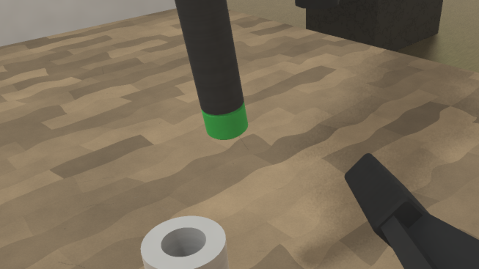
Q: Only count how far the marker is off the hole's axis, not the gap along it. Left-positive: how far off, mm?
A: -20.6 mm

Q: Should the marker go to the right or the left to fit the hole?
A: It should go to the left.

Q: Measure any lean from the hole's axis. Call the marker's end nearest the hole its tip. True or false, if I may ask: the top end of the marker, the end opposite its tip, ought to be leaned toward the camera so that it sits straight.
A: False

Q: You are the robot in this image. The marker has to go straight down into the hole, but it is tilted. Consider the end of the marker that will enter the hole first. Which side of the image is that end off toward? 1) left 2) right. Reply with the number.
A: 2

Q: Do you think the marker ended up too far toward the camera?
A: No
